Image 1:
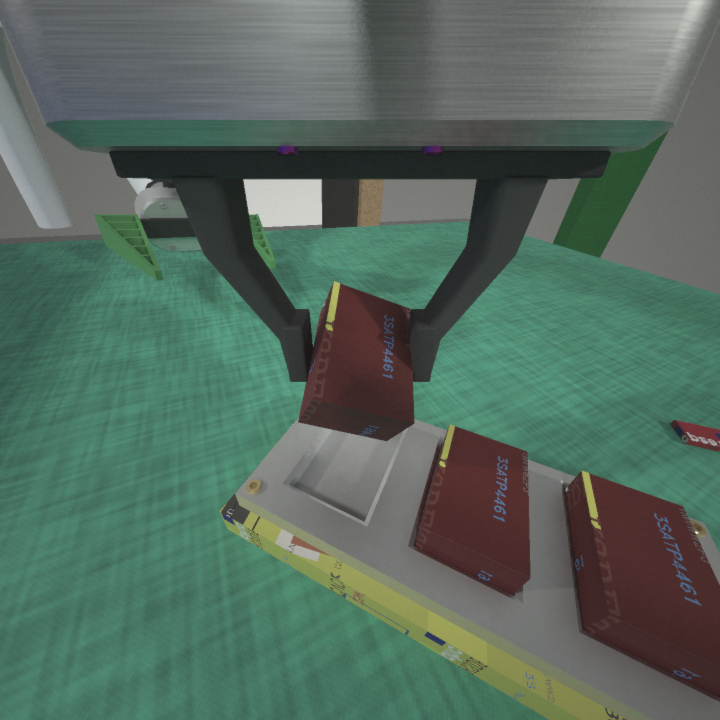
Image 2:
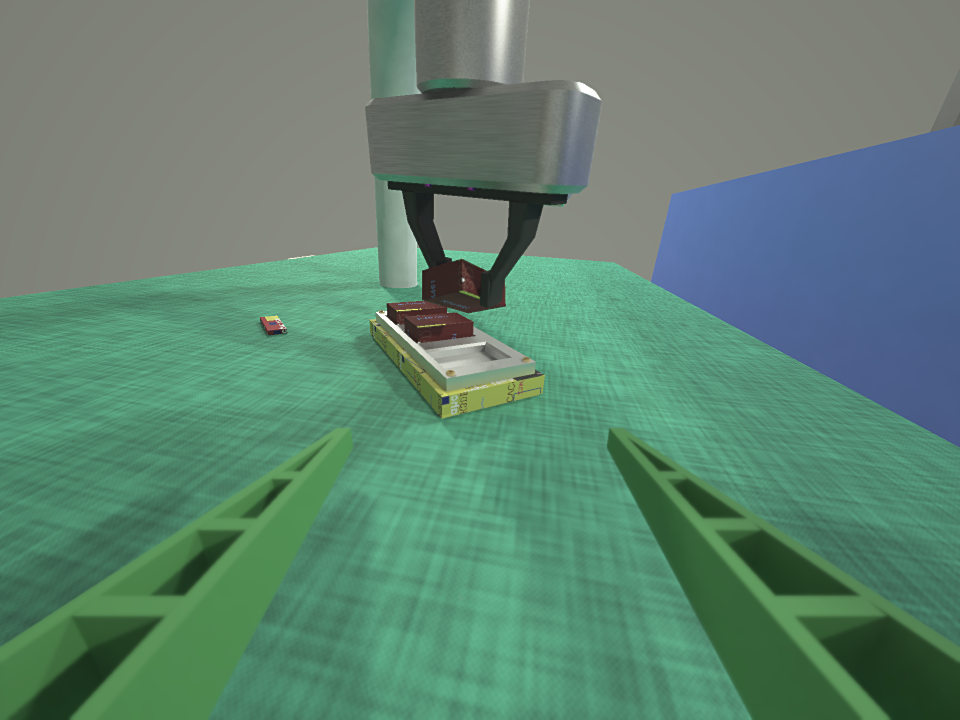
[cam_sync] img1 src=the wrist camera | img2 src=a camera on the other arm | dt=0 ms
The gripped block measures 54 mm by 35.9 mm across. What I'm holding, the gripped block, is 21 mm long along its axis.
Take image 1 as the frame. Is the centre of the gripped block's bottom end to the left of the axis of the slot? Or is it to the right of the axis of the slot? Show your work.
Leading end at (350, 372), slot at (352, 451)
Gap along the axis ≈ 42.7 mm
Pushed straight in, it lands at (347, 436)
Its miss has a component of 6.3 px to the left
Scale that way ≈ 1.97 px/mm
Offset = 6.3 / 1.97 = 3.2 mm
Answer: left

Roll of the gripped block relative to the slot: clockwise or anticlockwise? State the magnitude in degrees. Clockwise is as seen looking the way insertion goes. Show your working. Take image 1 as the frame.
Across its leading end, its midline runs from (310, 361) to (387, 382)
Matched to the slot, that would run from (316, 348) to (384, 396)
So it's rolled about 24° anticlockwise
Answer: anticlockwise, 24°

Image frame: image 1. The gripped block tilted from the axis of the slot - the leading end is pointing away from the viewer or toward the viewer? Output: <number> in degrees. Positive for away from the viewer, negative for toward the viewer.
20

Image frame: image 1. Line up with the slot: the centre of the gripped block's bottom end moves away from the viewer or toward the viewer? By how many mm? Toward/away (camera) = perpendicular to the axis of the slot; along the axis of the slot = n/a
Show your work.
Image 1: leading end at (350, 372), slot at (352, 451)
Image 2: leading end at (465, 303), slot at (467, 353)
Let g be the gap along the axis, d the offset away from image 1's camera, and s the offset to the right in image 1
s ≈ -3.2 mm
In image 1 it looks 32.3 mm out along the axis: 0.59 g + 0.81 d + 0.01 s = 32.3
In image 2 it looks 36.6 mm out along the axis: 0.93 g - 0.28 d + 0.22 s = 36.6
Solving: g = 42.8 mm, d = 8.8 mm
Answer: toward, 8.8 mm

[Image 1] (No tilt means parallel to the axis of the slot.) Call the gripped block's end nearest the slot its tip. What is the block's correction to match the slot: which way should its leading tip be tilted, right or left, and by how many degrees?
Right, 19 degrees

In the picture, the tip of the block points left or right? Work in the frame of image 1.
left
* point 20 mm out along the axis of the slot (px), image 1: (354, 423)
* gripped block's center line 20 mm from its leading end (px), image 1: (369, 347)
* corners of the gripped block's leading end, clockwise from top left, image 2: (421, 300), (462, 290), (505, 306), (468, 313)
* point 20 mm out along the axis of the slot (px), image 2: (468, 329)
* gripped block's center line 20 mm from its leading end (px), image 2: (465, 277)
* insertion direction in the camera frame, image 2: [-0.06, 0.93, 0.38]
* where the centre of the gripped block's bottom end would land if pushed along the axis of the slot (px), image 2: (463, 357)

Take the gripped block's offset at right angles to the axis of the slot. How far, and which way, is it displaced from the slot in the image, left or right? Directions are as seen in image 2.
3.0 mm left

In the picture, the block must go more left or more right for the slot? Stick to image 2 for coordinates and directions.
More right
